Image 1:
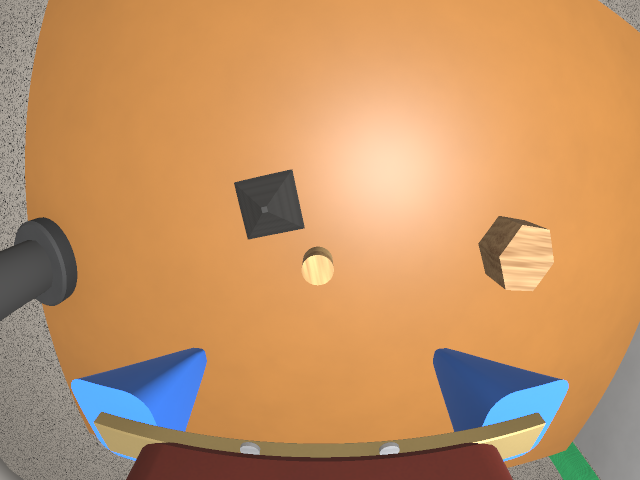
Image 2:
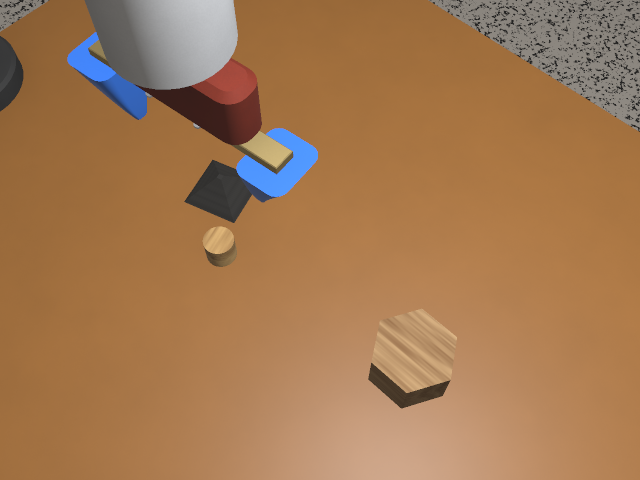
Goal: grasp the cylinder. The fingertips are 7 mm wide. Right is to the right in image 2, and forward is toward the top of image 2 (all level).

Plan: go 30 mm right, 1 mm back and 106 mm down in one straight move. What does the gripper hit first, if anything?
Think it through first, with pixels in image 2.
Path of the gripper's tip: (200, 154) to (263, 241)
Height above the table: 125 mm to 19 mm
Nothing is in the way.
Answer: Nothing
